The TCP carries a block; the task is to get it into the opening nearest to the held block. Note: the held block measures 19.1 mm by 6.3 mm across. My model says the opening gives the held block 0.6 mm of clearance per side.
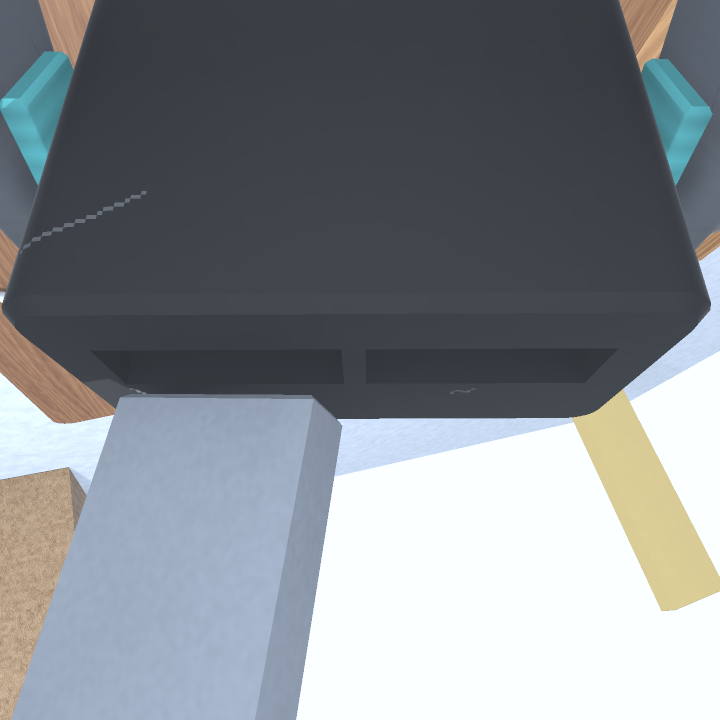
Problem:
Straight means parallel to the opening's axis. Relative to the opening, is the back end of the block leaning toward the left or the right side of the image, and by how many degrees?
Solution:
Toward the left side, 8 degrees
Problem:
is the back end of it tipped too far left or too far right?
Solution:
left
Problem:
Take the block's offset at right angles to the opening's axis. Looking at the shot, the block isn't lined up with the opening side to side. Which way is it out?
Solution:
Right
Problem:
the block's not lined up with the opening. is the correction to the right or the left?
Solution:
to the left
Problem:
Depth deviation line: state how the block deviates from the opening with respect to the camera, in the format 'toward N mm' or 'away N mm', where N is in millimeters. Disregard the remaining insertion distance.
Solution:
away 1.9 mm
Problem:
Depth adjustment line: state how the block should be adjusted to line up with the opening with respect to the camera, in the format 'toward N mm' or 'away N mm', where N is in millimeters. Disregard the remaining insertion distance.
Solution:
toward 1.9 mm
